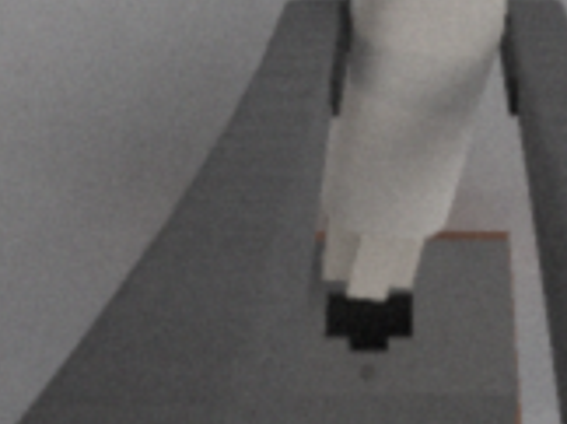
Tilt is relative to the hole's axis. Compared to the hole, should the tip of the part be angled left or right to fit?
Right.
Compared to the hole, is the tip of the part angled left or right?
Left.
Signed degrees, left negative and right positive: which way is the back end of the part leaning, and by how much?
+11°
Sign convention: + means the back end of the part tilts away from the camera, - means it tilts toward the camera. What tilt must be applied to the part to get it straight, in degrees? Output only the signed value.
-3
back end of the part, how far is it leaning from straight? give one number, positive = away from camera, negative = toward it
+3°
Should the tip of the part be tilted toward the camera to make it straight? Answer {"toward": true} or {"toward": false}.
{"toward": false}
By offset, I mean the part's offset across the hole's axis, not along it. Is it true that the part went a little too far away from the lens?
Yes
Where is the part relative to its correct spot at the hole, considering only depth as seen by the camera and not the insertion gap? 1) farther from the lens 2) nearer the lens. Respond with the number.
1
